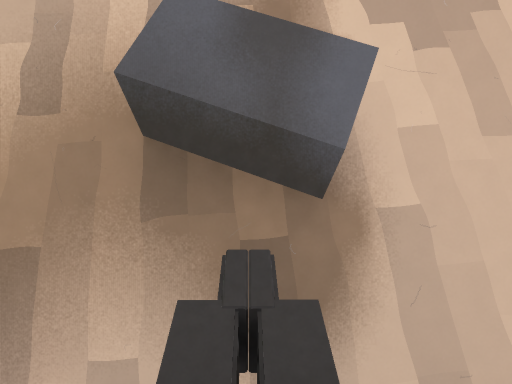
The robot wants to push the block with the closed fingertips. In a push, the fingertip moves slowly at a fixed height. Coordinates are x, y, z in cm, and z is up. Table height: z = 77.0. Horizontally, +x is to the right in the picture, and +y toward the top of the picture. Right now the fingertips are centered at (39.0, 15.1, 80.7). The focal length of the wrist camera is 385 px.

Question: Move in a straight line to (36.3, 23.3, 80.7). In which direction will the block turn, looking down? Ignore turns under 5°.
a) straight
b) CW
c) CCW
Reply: b

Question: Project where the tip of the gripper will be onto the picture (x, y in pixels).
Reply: (188, 91)

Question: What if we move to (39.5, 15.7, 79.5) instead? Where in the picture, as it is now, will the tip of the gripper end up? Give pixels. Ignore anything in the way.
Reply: (260, 268)

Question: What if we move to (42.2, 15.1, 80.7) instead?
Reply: (336, 279)

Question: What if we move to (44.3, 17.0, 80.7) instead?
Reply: (388, 229)
